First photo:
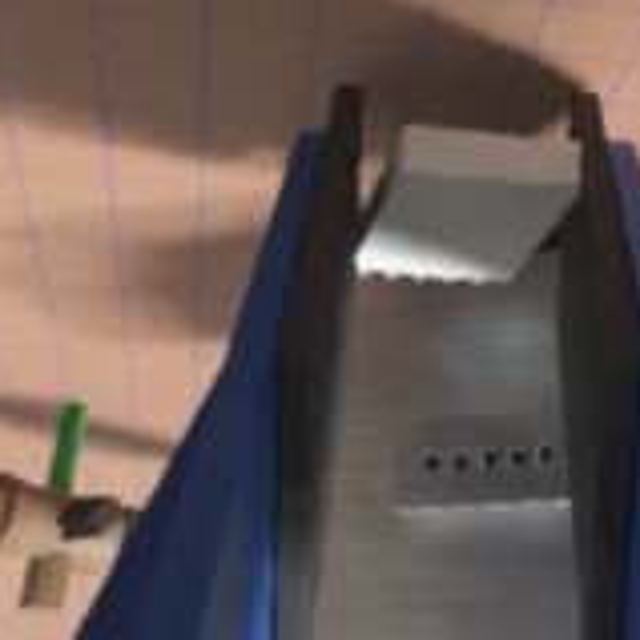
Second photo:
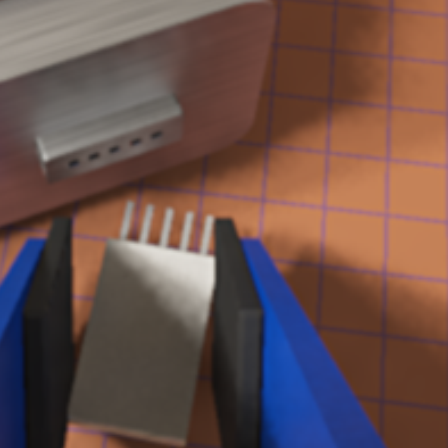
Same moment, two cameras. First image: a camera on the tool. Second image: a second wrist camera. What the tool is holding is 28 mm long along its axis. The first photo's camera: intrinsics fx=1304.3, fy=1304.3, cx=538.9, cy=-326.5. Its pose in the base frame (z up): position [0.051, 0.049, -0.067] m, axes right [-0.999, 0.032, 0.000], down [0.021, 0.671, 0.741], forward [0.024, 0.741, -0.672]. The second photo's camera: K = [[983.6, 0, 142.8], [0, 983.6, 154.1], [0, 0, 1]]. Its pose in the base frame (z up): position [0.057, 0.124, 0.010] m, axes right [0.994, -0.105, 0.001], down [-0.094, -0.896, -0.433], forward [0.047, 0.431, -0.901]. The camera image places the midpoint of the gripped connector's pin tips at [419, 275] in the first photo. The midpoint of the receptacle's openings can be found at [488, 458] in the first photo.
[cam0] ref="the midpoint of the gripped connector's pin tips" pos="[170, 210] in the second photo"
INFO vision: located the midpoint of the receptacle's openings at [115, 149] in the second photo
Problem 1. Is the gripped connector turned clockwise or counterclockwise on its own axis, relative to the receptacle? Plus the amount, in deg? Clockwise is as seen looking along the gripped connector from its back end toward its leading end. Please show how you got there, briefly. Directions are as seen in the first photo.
Across its leading end, its midline runs from [358, 269] to [478, 280]
Matched to the receptacle, that would run from [358, 269] to [478, 280]
So it's rolled about 0°
=> 0°
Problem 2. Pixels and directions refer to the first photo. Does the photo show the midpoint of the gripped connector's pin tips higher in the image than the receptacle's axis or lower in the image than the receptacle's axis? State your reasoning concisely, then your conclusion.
Leading end at [419, 275], receptacle at [488, 458]
Gap along the axis ≈ 4.0 mm
Pushed straight in, it lands at [434, 288]
Its miss has a component of 174.4 px up in the image
Scale that way ≈ 12.55 px/mm
Offset = 174.4 / 12.55 = 13.9 mm
=> higher
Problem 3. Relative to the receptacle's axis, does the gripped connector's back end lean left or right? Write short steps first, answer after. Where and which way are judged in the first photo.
Leading end at [419, 275]
20 mm back along its center line: [469, 194]
If it were straight, that would be at [329, 194]
The difference has a component of 126.9 px right
At about 11.98 px/mm, that's 126.9 / 11.98 = 10.6 mm
Its back end leans asin(10.6 / 20) = 32° that way, so its leading end points left
=> right
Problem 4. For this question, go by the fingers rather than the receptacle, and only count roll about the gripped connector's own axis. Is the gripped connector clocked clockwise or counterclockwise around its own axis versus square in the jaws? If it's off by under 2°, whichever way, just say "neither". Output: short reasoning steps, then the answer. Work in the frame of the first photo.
Across its leading end, its midline runs from [358, 269] to [478, 280]
Square in the fingers, that would run from [358, 269] to [478, 280]
So it's rolled about 0°
=> neither
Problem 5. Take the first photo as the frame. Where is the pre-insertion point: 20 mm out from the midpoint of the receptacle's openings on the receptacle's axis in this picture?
[401, 398]
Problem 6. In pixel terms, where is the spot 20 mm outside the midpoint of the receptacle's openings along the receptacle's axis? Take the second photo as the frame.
[180, 307]
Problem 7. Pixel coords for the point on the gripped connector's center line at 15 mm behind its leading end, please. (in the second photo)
[147, 323]
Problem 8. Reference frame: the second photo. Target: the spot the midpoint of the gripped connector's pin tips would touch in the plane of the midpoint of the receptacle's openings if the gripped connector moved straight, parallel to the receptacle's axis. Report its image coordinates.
[158, 183]
